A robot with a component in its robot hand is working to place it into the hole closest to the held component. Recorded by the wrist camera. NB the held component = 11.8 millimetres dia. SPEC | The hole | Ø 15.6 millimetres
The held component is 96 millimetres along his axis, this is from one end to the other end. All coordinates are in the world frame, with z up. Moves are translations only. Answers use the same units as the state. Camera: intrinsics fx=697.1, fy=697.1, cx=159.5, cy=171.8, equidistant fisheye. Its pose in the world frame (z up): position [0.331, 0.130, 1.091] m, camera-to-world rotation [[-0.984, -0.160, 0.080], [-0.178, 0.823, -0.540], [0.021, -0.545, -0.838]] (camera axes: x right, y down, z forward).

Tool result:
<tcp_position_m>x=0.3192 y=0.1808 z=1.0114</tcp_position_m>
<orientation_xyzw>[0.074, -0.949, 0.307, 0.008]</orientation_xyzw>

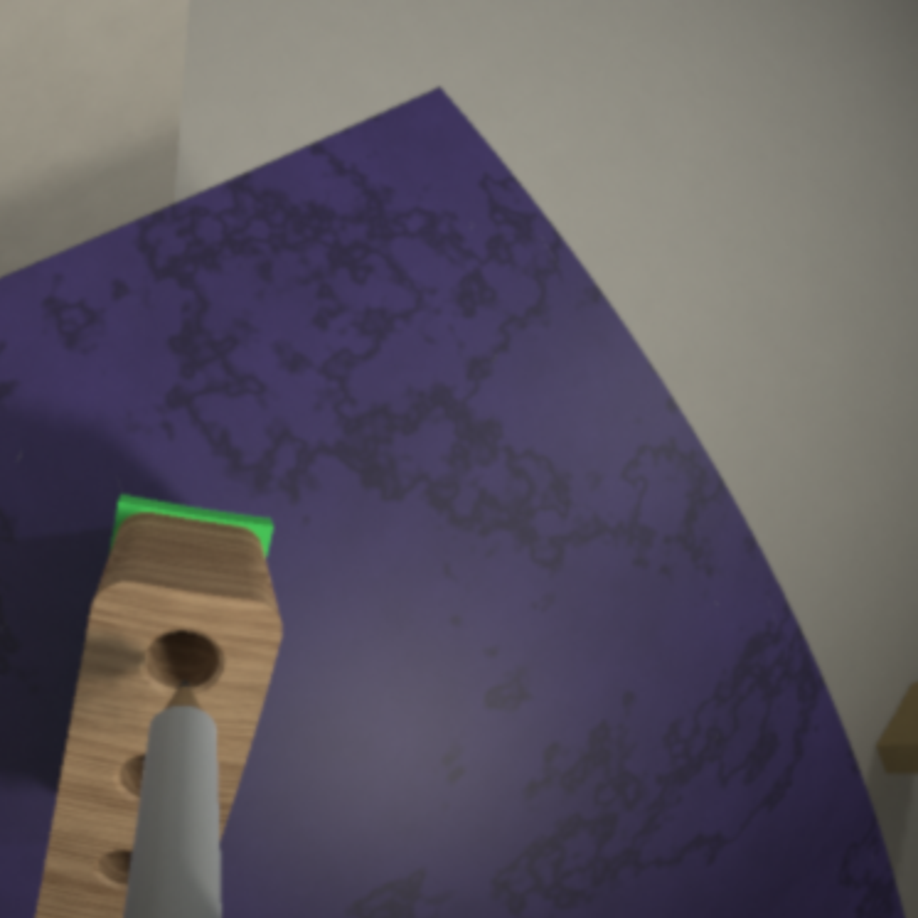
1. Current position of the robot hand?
x=0.3192 y=0.1808 z=1.0114

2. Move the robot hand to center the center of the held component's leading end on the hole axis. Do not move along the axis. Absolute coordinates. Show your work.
Now at x=0.3192 y=0.1808 z=1.0114
Move by x=0.0007 y=0.0006 z=-0.0003
x: 0.3192 + 0.0007 = 0.3199
y: 0.1808 + 0.0006 = 0.1814
z: 1.0114 - 0.0003 = 1.0111
=> x=0.3199 y=0.1814 z=1.0111

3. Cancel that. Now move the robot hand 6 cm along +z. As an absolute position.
x=0.3192 y=0.1808 z=1.0714
